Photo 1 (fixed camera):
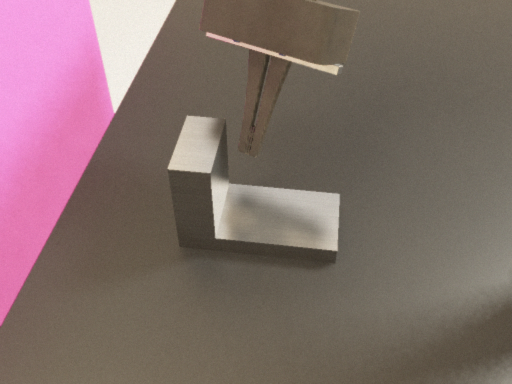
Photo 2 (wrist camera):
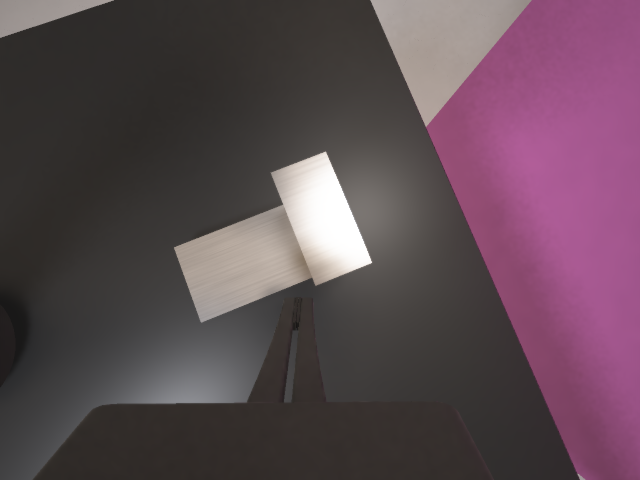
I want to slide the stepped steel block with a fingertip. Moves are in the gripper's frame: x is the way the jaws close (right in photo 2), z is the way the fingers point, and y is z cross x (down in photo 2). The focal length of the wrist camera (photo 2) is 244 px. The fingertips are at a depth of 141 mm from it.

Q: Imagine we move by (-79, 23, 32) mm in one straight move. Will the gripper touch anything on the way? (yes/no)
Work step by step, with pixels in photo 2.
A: Path of the gripper's tip: (298, 300) to (194, 301)
Height above the table: 38 mm to -1 mm
After 54 mm, a finger hits the stepped steel block at (228, 304).
Answer: yes

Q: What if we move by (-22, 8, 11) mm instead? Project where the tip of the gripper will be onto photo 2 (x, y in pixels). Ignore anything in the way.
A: (265, 300)

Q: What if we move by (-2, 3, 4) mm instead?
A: (295, 300)

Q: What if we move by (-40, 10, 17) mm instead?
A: (240, 297)
